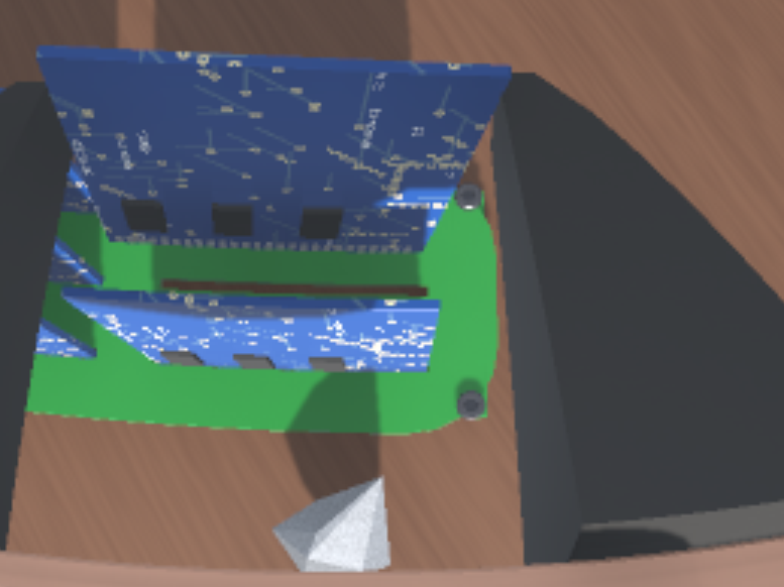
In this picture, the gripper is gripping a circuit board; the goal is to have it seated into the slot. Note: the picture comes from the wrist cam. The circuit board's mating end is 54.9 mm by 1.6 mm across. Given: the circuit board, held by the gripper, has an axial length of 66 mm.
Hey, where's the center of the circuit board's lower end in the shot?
[265, 245]

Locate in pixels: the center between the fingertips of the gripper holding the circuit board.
[272, 113]

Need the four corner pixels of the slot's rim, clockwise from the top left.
[160, 277], [428, 284], [428, 295], [159, 288]

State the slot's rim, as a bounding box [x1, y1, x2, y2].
[159, 277, 428, 295]

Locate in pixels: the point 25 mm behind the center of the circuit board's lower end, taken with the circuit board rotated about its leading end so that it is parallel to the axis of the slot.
[245, 200]

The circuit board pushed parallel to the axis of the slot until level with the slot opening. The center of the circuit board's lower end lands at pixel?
[285, 286]

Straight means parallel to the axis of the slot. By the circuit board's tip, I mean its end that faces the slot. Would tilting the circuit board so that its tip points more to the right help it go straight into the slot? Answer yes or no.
yes

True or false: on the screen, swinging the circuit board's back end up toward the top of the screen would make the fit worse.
True
